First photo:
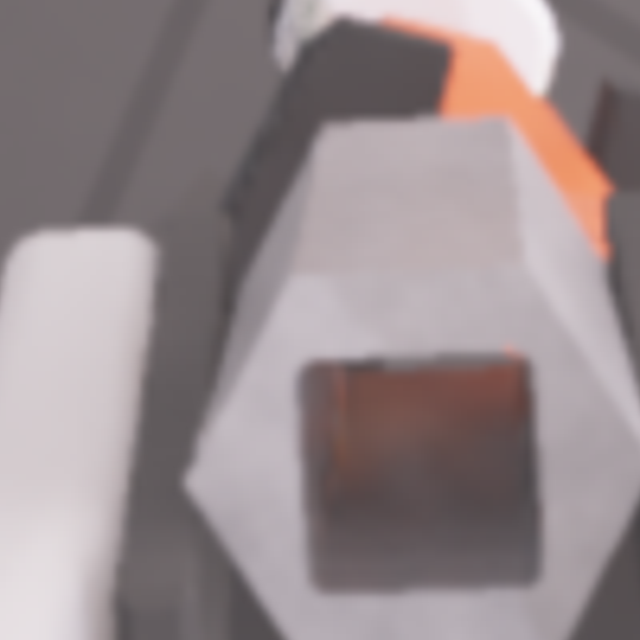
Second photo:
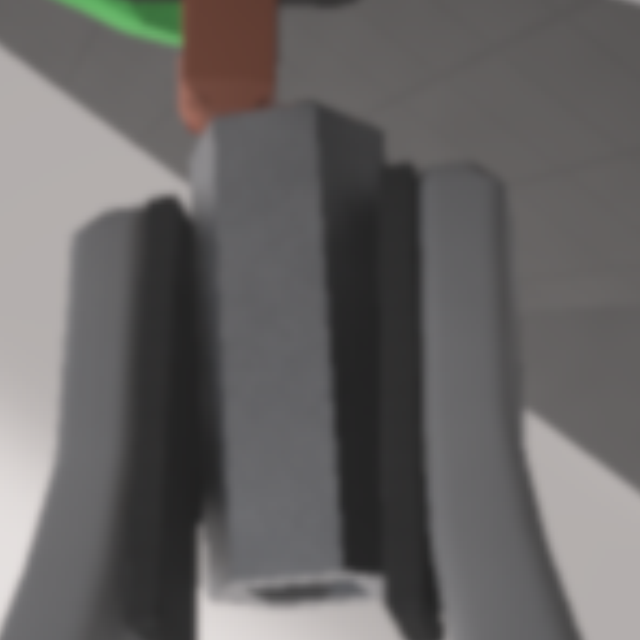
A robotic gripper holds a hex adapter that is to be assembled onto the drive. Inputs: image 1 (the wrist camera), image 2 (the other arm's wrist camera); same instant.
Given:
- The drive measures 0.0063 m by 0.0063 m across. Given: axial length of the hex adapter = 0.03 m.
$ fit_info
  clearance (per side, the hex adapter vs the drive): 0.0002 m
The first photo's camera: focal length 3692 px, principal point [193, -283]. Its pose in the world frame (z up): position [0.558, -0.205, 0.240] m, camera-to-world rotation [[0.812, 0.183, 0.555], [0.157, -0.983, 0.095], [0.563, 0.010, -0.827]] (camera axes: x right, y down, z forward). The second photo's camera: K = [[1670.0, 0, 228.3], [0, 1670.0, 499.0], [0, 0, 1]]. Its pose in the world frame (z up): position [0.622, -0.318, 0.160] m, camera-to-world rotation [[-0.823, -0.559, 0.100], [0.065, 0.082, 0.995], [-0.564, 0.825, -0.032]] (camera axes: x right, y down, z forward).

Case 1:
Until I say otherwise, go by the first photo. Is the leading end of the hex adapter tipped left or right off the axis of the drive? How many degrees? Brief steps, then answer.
Leading end at [425, 276]
20 mm back along its center line: [422, 396]
If it were straight, that would be at [470, 394]
The difference has a component of 48.4 px left
At about 32.46 px/mm, that's 48.4 / 32.46 = 1.5 mm
Its tail end leans asin(1.5 / 20) = 4° that way, so its leading end points right
So: Right, 4°

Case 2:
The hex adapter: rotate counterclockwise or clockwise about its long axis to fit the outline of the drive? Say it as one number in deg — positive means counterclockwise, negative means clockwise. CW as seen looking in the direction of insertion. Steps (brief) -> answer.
Across its leading end, its midline runs from [254, 284] to [597, 268]
Matched to the drive, that would run from [258, 234] to [592, 318]
So it's rolled about 17° counterclockwise
So: -17

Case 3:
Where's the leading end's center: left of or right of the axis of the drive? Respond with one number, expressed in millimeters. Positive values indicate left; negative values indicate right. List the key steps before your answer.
Leading end at [425, 276], drive at [528, 275]
Gap along the axis ≈ 1.6 mm
Pushed straight on, it lands at [422, 268]
Its miss has a component of 105.9 px left
Scale that way ≈ 27.27 px/mm
Offset = 105.9 / 27.27 = 3.9 mm
So: 3.9
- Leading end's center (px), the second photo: [284, 142]
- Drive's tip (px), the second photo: [227, 121]
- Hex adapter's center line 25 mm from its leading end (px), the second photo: [304, 513]
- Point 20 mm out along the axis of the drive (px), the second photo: [217, 413]
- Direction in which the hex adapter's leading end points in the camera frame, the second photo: [-0.04, -0.97, 0.22]
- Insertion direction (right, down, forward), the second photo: [0.03, -0.98, 0.20]
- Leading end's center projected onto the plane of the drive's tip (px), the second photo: [285, 119]
